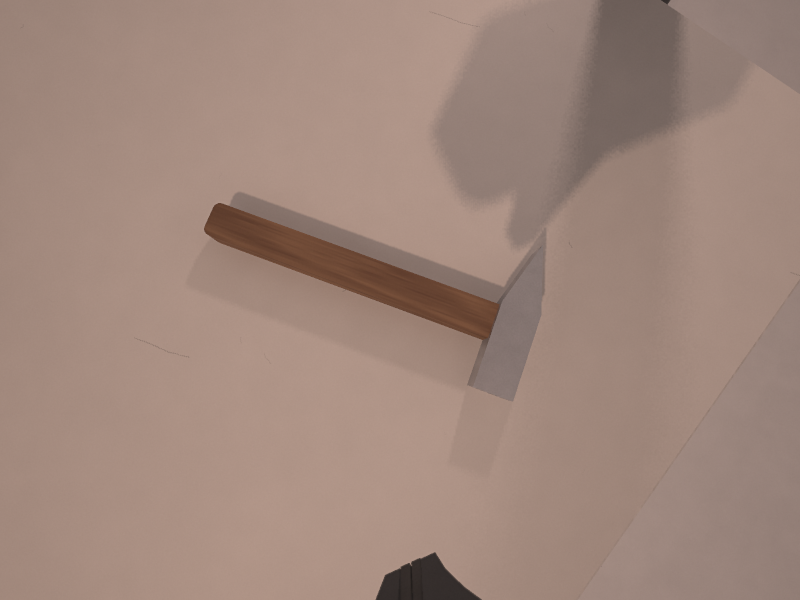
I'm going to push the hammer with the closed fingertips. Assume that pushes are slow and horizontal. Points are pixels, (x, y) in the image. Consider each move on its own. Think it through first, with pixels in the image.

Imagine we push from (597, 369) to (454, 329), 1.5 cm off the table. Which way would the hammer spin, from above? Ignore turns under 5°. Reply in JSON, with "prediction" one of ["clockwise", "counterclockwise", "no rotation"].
Center of mass: (489, 326)
Looking along the push, its line passes 0.7 cm left of the center of mass.
Pushing on the left turns it clockwise.
Answer: {"prediction": "clockwise"}

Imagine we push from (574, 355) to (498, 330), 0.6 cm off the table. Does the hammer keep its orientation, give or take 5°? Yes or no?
Center of mass: (489, 326)
The line of the push goes through the center of mass.
That leaves almost no lever to turn it.
Answer: Yes

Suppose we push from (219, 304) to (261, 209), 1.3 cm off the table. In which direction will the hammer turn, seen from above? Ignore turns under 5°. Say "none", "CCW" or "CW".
Center of mass: (489, 326)
Looking along the push, its line passes 13.3 cm left of the center of mass.
Pushing on the left turns it clockwise.
Answer: CW

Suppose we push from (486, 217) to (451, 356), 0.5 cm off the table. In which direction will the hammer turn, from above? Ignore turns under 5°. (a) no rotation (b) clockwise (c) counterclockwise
Center of mass: (489, 326)
Looking along the push, its line passes 1.5 cm right of the center of mass.
Pushing on the right turns it counterclockwise.
Answer: c

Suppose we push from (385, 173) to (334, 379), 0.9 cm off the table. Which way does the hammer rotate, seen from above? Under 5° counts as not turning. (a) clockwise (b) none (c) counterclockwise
Center of mass: (489, 326)
Looking along the push, its line passes 7.1 cm right of the center of mass.
Pushing on the right turns it counterclockwise.
Answer: c

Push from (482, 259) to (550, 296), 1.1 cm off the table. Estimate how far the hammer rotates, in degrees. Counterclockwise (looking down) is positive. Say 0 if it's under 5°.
Center of mass: (489, 326)
Looking along the push, its line passes 2.9 cm left of the center of mass.
Pushing on the left turns it clockwise.
Answer: -31

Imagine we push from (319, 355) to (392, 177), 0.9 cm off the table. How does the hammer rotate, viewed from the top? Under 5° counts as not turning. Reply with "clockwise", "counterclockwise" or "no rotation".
Center of mass: (489, 326)
Looking along the push, its line passes 7.6 cm left of the center of mass.
Pushing on the left turns it clockwise.
Answer: clockwise

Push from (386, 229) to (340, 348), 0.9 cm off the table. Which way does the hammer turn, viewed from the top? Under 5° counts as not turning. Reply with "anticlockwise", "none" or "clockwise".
Center of mass: (489, 326)
Looking along the push, its line passes 6.8 cm right of the center of mass.
Pushing on the right turns it counterclockwise.
Answer: anticlockwise
